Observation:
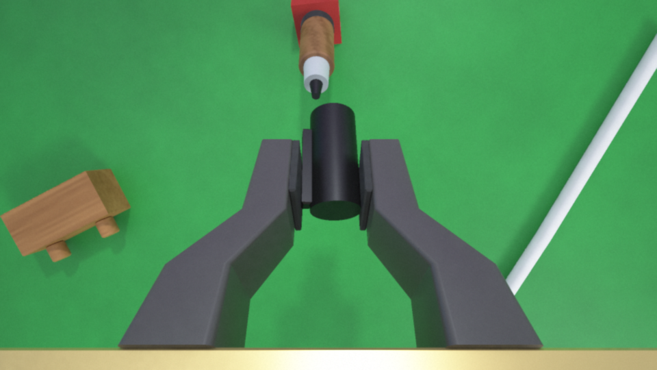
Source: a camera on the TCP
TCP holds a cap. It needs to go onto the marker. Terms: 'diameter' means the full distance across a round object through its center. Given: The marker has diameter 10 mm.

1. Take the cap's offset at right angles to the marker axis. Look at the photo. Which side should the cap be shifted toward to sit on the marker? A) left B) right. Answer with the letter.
A
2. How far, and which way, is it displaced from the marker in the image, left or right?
6 mm right
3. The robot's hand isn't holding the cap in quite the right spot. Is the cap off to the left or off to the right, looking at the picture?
It's off to the right.
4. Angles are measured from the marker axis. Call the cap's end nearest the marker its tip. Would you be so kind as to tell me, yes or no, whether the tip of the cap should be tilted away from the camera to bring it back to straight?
Yes
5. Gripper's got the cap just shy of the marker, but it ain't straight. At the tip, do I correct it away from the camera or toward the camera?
Away
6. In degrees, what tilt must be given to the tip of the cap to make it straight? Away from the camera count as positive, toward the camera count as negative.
+7°
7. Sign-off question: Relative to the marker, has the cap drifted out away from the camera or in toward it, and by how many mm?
In toward the camera, 11 mm
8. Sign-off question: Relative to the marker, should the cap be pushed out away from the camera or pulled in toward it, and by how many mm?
Out away from the camera, 11 mm
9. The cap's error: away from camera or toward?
Toward the camera.
